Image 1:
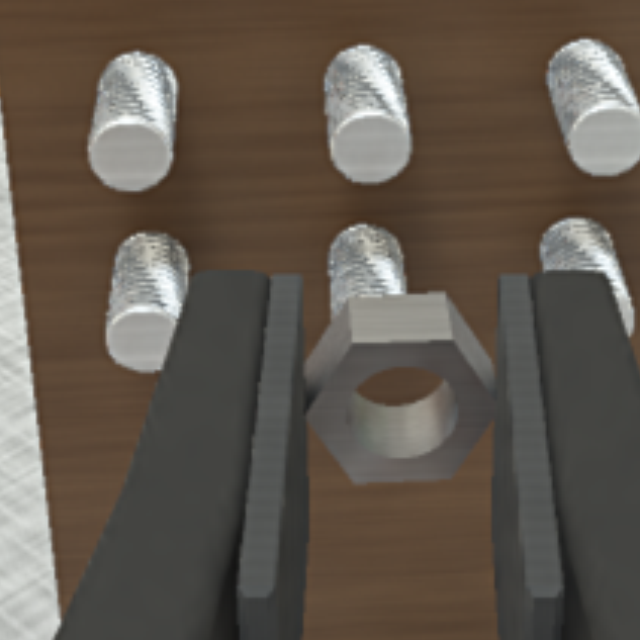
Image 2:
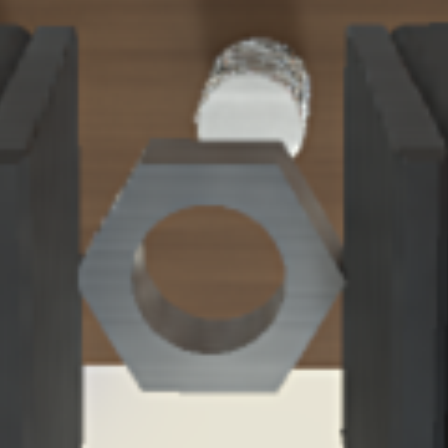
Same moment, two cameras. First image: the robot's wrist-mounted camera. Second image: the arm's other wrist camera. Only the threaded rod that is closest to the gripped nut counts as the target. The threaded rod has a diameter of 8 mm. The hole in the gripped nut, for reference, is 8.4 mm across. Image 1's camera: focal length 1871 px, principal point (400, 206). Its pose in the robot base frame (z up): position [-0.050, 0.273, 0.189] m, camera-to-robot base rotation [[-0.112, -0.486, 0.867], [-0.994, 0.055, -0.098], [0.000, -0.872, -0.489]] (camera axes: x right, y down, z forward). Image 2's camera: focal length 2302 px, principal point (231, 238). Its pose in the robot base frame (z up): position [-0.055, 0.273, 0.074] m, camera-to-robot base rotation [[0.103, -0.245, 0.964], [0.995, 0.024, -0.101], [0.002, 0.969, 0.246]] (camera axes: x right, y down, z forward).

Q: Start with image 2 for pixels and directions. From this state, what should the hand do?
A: It's lined up and straight, so guide it straight on.
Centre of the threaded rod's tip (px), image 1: (370, 149)
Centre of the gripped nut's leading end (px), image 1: (396, 362)
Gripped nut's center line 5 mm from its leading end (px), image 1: (401, 399)
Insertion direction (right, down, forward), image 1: [-0.07, -0.49, 0.87]
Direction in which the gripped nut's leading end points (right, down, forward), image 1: [-0.07, -0.49, 0.87]
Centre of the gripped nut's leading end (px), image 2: (216, 248)
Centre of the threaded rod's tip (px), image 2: (250, 125)
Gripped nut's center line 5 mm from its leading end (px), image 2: (210, 271)
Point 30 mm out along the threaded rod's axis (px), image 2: (224, 225)
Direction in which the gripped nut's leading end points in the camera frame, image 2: [0.06, -0.25, 0.97]
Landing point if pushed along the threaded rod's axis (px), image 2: (248, 124)
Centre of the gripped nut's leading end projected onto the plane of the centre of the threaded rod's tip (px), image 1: (371, 150)
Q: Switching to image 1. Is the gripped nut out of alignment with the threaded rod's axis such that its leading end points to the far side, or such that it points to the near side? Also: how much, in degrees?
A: 0.0 degrees
